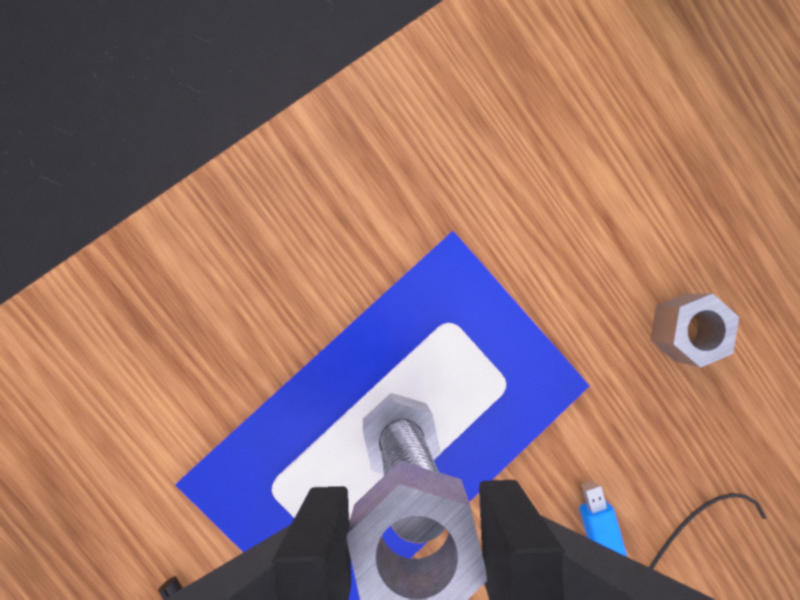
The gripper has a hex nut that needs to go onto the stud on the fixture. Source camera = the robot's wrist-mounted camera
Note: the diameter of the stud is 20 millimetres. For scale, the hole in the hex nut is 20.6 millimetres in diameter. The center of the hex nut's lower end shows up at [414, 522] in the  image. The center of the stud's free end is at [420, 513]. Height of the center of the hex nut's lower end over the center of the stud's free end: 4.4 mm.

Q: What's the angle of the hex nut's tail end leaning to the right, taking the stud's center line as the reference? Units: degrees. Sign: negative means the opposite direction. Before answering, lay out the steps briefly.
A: Leading end at [414, 522]
10 mm back along its center line: [415, 541]
If it were straight, that would be at [419, 543]
The difference has a component of 3.1 px to the left
At about 3.78 px/mm, that's 3.1 / 3.78 = 0.8 mm
Its tail end leans asin(0.8 / 10) = 5° that way, so its leading end points to the right
Answer: -5
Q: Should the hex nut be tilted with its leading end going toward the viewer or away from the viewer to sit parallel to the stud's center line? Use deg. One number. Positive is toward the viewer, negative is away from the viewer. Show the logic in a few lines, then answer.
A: Leading end at [414, 522]
10 mm back along its center line: [415, 541]
If it were straight, that would be at [419, 543]
The difference has a component of 2.7 px toward the viewer
At about 3.66 px/mm, that's 2.7 / 3.66 = 0.7 mm
Its tail end leans asin(0.7 / 10) = 4° that way, so its leading end points away from the viewer
Answer: 4
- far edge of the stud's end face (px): [427, 541]
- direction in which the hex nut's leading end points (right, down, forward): [0.01, 0.03, 1.00]
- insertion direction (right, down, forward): [-0.09, -0.02, 1.00]
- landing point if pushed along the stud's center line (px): [412, 514]
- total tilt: 6°
